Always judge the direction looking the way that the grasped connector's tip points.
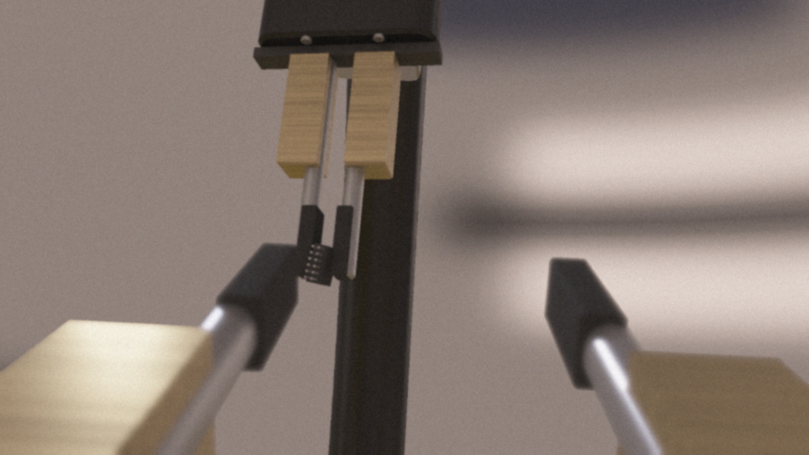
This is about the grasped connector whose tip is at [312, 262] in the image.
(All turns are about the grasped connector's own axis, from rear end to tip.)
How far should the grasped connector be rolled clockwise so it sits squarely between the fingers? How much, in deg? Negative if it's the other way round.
11
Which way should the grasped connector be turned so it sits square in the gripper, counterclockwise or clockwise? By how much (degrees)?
clockwise, 11 degrees
